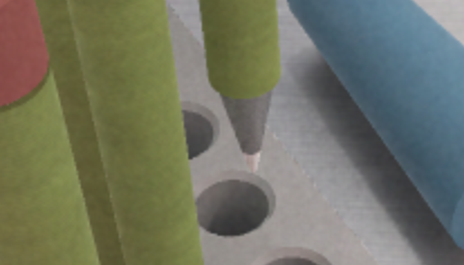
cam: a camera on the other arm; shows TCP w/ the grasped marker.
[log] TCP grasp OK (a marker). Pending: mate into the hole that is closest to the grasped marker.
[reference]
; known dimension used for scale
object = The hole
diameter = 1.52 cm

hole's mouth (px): (230, 203)
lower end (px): (253, 169)
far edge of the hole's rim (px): (228, 175)
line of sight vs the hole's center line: 41.9°
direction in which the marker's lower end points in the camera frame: [0.05, 0.63, 0.78]
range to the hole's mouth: 25.8 cm
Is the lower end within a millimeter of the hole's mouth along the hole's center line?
no
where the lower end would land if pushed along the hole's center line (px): (255, 197)
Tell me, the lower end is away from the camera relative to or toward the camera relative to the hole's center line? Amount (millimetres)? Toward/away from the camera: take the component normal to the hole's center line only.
away, 0.7 mm
